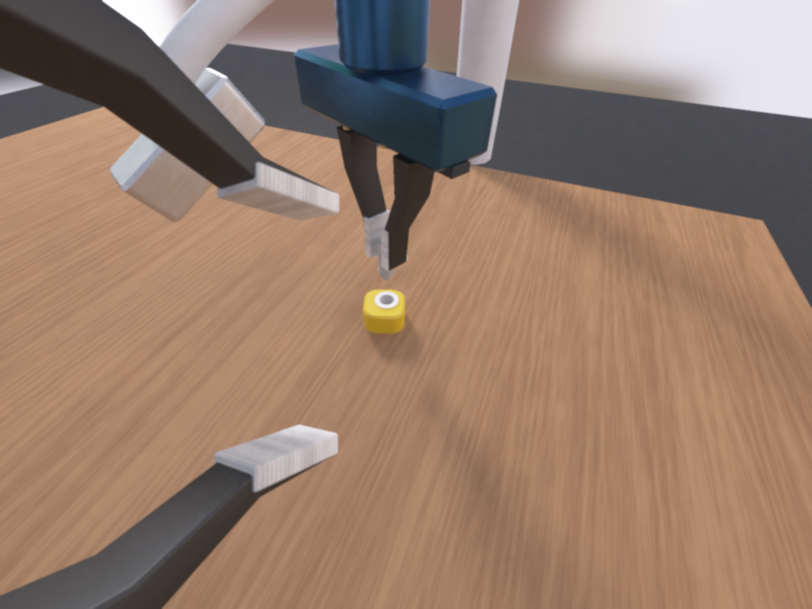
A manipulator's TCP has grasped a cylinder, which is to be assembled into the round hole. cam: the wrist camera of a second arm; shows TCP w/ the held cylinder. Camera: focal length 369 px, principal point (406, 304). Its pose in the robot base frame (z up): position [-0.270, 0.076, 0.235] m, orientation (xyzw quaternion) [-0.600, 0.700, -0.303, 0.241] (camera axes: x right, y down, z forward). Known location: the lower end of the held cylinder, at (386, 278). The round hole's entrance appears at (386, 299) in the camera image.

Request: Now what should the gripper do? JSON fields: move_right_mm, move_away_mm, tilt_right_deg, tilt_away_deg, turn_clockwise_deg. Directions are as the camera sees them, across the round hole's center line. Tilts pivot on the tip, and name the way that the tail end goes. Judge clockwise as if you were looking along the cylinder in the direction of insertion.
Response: {"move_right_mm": 0.0, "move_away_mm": 0.1, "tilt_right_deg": 0, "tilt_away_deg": 0, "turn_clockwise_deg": 0}

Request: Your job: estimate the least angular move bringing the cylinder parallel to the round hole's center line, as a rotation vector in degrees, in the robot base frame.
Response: [0, 0, 0]

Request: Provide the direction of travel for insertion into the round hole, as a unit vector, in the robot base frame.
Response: [0.00, 0.00, -1.00]

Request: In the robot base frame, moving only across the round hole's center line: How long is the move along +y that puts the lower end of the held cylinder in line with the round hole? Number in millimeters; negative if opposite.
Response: 0

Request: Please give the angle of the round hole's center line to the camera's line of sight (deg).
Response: 46.3°

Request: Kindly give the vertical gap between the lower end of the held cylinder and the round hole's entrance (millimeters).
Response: 23 mm

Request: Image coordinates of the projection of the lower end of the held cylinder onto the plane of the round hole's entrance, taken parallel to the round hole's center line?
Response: (386, 299)

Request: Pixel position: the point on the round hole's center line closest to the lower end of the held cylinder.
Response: (386, 278)

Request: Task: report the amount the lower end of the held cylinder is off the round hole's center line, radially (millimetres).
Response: 0 mm
